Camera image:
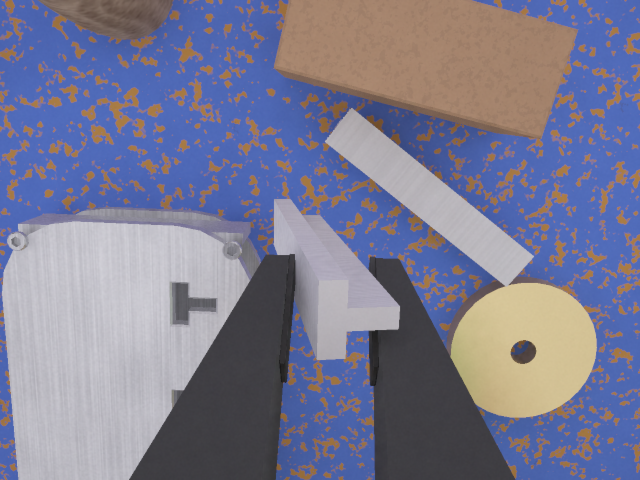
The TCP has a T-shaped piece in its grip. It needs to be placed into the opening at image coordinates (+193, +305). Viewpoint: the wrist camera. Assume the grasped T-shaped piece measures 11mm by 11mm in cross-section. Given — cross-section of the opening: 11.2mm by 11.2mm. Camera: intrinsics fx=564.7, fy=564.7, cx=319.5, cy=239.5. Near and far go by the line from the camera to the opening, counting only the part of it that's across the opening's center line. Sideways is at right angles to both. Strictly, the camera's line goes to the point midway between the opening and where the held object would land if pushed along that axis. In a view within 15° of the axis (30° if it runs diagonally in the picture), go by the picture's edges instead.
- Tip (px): (296, 221)
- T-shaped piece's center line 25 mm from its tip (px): (313, 247)
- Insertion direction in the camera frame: [0.01, -0.22, 0.97]
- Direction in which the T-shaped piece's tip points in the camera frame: [-0.17, -0.23, 0.96]
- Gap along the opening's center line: 4.8 mm
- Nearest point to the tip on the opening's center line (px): (189, 311)
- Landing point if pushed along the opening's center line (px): (297, 217)

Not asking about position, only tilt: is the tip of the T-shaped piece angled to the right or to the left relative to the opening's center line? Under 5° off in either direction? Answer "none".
Left

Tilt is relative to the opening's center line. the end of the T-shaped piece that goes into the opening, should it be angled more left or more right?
right

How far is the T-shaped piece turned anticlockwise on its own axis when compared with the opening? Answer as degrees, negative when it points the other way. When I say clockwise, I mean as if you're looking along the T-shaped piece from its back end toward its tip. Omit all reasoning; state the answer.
1

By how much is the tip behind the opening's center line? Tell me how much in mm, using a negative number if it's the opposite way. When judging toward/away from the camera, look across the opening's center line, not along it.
-33.0

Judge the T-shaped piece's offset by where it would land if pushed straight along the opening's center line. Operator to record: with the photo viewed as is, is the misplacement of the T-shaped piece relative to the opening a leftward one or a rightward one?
Rightward
